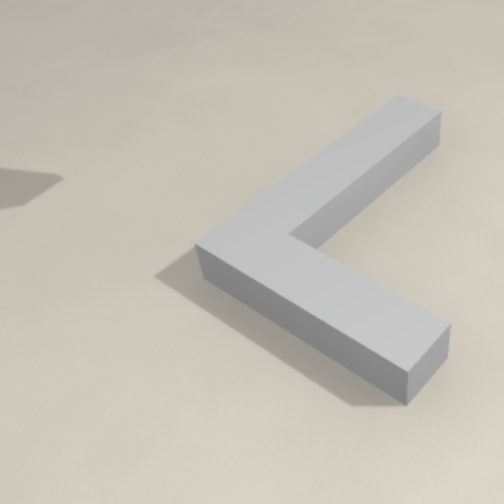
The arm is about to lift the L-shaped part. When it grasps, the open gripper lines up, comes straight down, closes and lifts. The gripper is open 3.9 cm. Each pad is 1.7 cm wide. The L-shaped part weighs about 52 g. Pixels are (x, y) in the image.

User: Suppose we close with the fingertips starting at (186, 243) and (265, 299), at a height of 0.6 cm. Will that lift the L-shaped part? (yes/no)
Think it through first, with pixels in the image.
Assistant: Way in: a finger hits the L-shaped part at (292, 270).
Answer: no
